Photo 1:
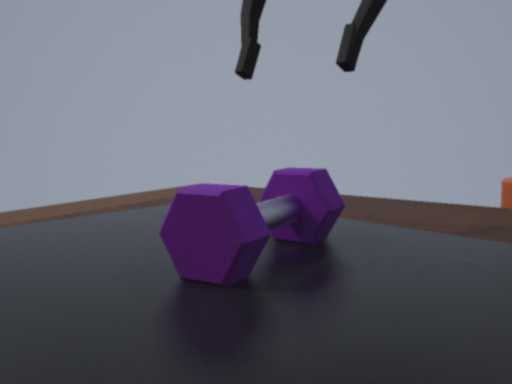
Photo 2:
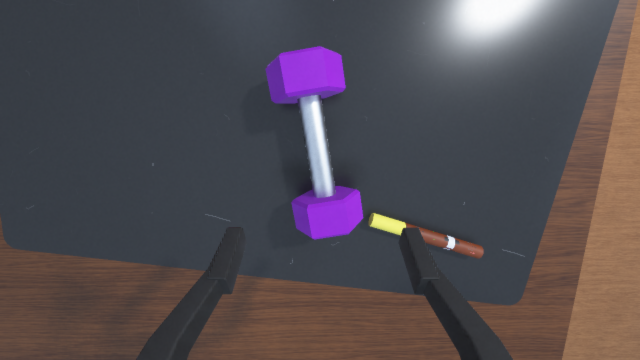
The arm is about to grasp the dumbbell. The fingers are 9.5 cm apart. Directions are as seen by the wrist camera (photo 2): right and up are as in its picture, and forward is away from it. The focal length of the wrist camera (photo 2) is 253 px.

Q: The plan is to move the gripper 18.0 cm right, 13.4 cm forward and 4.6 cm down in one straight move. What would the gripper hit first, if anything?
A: Nothing
